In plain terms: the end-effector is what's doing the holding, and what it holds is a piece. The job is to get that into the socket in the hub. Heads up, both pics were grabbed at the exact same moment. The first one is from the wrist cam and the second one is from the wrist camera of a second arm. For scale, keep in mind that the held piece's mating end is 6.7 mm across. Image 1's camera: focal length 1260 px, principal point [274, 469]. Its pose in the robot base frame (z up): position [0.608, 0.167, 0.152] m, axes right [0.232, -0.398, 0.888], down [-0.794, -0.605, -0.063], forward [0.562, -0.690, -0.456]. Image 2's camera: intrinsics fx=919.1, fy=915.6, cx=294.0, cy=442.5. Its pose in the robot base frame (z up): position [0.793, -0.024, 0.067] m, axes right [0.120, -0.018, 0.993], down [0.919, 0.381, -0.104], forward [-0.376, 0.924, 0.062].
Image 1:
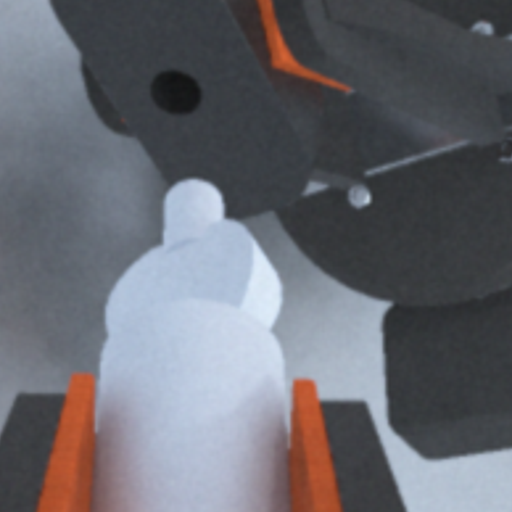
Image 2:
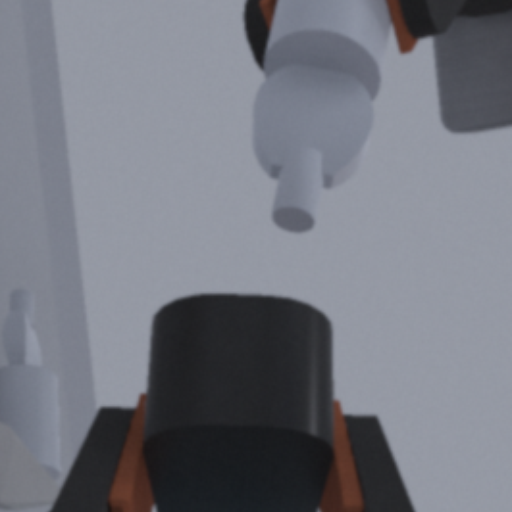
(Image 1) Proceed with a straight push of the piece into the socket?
Not yet. Tilt the piece's tail end 8.0° left and 4.6° to the far side, pivoting on its tip. Shift the piece 6 mm left and 7 mm to the far side. Then guide it straight in.
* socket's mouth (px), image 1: [175, 93]
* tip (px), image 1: [193, 202]
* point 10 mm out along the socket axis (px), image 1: [162, 139]
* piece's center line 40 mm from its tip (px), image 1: [191, 461]
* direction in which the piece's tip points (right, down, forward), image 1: [-0.04, -0.76, 0.65]
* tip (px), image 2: [293, 220]
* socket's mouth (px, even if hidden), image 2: [228, 383]
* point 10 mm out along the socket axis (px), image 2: [230, 317]
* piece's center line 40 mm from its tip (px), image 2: [333, 15]
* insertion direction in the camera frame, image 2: [-0.01, 0.92, -0.38]
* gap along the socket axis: 28 mm
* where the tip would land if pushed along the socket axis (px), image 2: [291, 389]
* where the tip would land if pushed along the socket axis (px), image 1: [227, 64]
